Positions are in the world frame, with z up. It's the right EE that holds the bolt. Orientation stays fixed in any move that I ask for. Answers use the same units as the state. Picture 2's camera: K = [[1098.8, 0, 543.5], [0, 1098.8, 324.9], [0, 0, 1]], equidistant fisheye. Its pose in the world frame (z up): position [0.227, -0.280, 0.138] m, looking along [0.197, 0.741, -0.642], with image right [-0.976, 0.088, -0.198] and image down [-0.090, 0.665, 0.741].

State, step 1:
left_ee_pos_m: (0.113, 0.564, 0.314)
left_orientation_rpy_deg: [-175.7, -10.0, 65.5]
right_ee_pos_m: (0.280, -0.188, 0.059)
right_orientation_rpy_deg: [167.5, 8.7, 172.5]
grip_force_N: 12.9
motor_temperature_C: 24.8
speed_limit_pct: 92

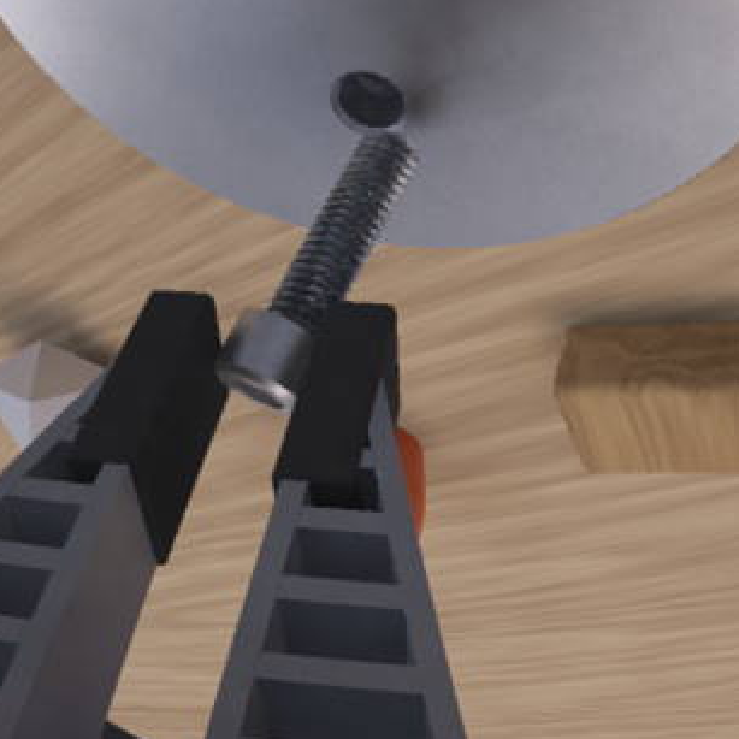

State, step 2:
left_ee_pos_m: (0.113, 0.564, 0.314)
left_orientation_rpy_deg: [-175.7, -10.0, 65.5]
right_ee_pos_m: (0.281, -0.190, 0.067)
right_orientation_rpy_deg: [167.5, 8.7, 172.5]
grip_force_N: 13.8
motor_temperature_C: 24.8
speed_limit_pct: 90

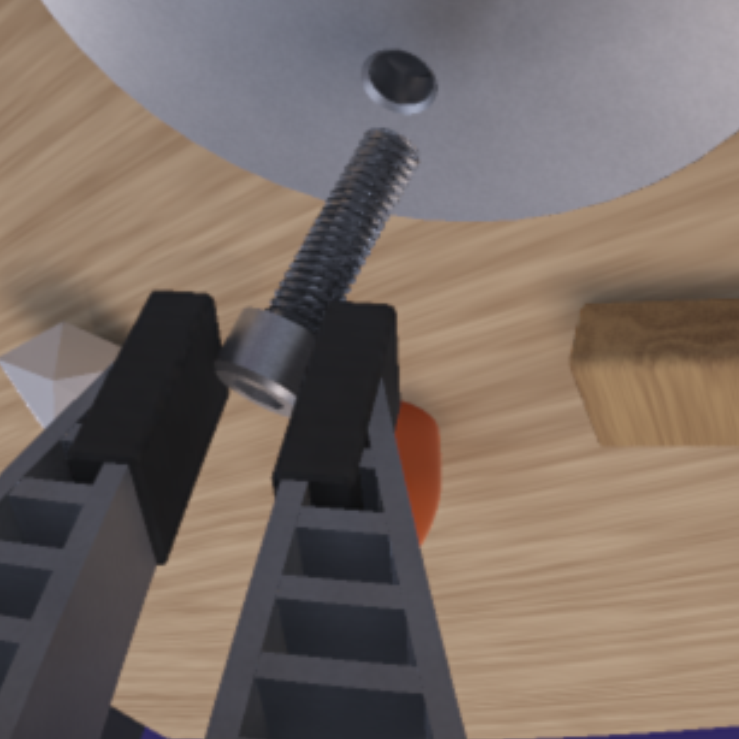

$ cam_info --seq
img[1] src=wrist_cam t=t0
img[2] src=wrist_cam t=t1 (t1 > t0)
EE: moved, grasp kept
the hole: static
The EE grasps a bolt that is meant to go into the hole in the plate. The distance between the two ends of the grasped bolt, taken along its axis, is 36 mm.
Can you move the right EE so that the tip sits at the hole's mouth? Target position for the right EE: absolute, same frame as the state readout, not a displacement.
(0.284, -0.191, 0.055)
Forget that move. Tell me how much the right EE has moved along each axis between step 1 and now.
(0.001, -0.002, 0.008)
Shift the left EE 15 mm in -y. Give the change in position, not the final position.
(0.000, -0.015, 0.000)
